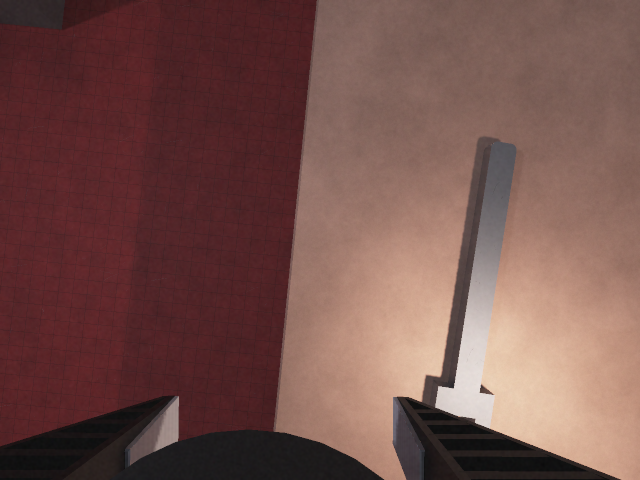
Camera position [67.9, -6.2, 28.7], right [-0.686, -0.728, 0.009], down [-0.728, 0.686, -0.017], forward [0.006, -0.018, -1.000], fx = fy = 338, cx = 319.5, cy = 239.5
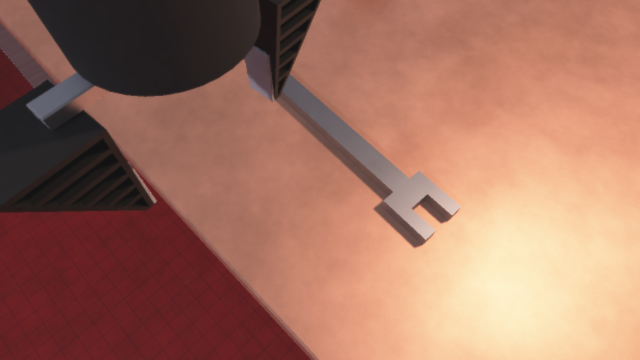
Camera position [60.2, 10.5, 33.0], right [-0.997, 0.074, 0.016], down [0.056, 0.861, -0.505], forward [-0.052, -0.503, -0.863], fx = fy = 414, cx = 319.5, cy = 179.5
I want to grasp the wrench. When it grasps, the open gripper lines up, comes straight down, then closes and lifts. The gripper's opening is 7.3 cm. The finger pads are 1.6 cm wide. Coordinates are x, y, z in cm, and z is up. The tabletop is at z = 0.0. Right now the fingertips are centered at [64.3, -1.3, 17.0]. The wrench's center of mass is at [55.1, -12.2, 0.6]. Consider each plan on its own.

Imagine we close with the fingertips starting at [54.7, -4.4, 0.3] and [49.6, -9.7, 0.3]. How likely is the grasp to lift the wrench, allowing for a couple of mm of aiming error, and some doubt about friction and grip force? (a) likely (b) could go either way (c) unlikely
b

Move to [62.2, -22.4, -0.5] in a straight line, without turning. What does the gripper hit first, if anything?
The table

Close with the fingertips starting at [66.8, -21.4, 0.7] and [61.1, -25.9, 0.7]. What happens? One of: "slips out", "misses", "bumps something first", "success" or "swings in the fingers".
slips out

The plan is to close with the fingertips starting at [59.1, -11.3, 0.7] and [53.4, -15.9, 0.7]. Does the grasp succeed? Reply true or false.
true

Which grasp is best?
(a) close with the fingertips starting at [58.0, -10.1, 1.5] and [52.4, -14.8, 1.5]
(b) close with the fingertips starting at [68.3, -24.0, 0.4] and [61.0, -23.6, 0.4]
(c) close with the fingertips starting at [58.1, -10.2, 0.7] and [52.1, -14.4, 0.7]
(c)

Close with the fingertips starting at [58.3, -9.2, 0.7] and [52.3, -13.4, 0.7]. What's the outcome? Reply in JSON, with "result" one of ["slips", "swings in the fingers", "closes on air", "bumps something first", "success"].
{"result": "success"}

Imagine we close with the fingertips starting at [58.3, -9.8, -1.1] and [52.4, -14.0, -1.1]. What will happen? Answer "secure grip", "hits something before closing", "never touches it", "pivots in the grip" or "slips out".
hits something before closing

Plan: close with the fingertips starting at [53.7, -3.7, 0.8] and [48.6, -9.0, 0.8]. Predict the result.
It swings in the fingers, since they grip too far from its center of mass.

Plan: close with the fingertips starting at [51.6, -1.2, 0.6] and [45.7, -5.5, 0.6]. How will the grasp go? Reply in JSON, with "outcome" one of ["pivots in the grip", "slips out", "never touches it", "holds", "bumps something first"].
{"outcome": "pivots in the grip"}
